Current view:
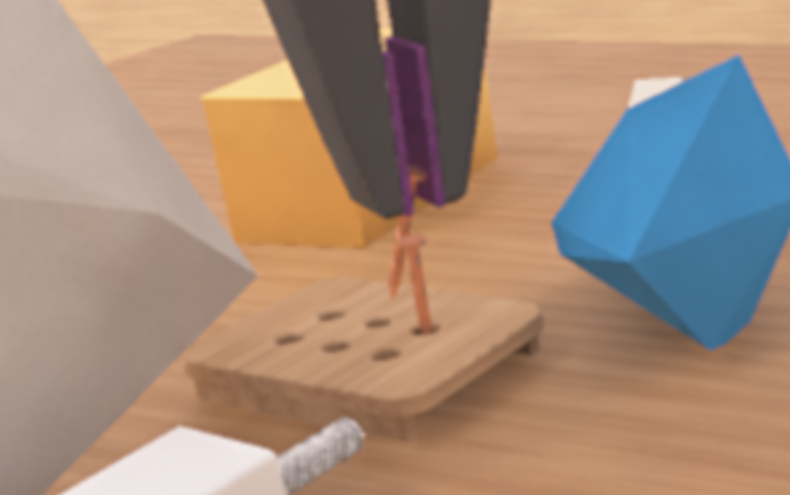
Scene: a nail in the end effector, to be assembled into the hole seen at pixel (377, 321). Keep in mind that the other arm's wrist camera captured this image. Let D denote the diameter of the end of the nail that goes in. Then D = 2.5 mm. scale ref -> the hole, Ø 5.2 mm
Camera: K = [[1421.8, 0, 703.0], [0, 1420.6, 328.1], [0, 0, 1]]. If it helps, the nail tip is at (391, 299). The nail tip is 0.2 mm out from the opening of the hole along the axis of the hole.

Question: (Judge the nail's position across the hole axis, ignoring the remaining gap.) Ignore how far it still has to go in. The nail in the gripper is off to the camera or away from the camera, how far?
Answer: Away from the camera, 10.7 mm.

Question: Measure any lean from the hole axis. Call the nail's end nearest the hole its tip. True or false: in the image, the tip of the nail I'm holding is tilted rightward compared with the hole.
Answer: False

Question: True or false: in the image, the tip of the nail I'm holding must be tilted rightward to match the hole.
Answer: True
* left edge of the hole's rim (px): (364, 324)
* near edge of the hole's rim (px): (378, 326)
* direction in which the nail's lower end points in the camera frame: [-0.23, 0.90, 0.36]
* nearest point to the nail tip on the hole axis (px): (377, 321)
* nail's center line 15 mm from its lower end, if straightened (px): (379, 228)
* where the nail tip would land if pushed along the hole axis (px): (392, 299)
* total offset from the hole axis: 11.2 mm
